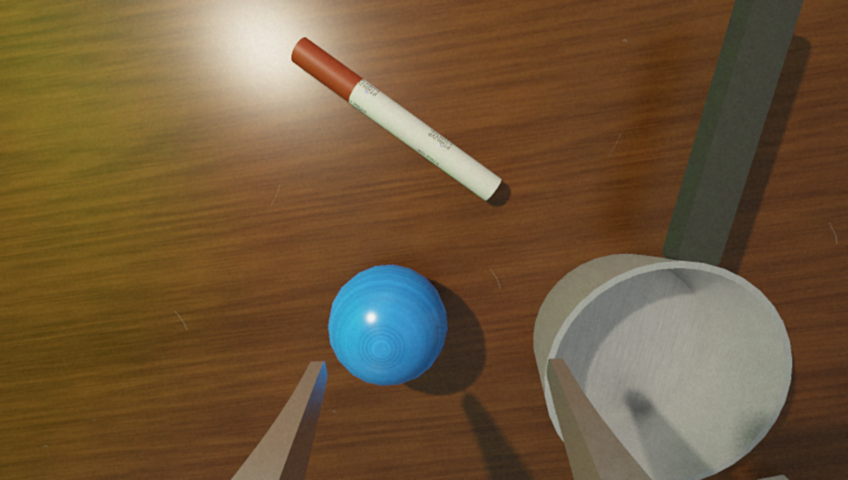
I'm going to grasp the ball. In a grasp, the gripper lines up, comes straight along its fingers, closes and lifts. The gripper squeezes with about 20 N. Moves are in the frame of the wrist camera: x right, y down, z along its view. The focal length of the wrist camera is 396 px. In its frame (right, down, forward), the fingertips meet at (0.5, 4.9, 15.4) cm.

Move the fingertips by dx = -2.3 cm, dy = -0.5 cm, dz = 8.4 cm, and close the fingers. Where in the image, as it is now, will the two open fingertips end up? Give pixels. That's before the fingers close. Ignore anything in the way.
(321, 315) and (464, 313)

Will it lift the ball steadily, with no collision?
Yes.

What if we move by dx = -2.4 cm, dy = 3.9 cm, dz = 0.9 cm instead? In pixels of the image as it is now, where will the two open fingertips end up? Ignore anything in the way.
(274, 455) and (482, 454)

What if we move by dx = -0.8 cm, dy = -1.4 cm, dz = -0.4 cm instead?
(302, 335) and (528, 332)

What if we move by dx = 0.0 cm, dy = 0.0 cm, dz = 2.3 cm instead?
(338, 351) and (530, 348)

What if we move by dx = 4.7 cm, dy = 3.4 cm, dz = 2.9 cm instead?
(442, 422) and (630, 420)

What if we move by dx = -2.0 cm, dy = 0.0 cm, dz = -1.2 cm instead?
(261, 378) and (500, 376)

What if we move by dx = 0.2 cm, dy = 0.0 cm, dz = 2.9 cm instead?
(345, 347) and (530, 345)

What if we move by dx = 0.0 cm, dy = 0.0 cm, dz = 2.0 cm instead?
(337, 353) and (532, 350)

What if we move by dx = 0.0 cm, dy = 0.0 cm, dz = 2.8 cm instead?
(341, 348) and (528, 345)
